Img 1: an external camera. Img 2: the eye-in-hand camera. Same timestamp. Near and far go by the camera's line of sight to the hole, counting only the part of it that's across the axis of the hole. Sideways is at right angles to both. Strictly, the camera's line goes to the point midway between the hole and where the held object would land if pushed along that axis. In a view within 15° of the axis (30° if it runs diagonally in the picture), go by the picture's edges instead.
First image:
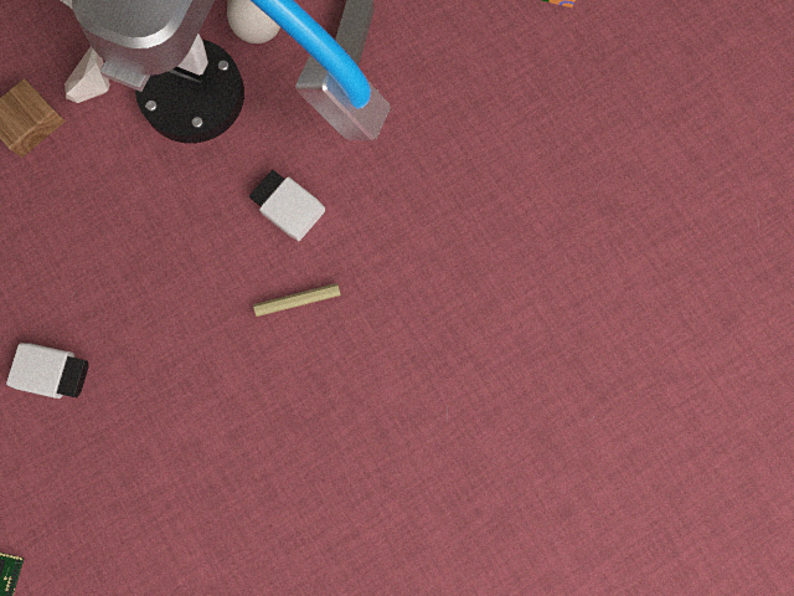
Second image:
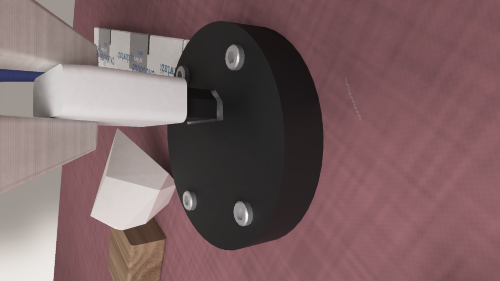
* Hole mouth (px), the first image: [187, 71]
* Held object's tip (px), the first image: [187, 69]
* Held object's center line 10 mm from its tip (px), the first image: [184, 61]
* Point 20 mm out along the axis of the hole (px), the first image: [178, 55]
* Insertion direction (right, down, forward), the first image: [0.01, 0.19, 0.98]
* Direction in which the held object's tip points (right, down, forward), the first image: [-0.12, 0.21, 0.97]
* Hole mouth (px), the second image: [203, 107]
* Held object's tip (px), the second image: [195, 107]
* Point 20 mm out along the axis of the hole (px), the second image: [142, 108]
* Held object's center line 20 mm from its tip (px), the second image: [134, 102]
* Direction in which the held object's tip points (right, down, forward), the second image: [0.75, 0.01, 0.66]
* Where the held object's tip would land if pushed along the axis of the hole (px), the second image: [204, 107]
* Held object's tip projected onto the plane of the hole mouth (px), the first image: [188, 71]
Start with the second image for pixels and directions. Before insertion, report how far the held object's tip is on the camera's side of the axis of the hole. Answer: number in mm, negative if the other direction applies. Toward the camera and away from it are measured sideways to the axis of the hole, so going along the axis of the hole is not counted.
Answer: 1.1
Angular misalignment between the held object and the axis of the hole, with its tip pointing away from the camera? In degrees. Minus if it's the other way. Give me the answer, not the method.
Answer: 6
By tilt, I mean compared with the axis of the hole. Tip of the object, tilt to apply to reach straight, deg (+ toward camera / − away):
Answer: 6°
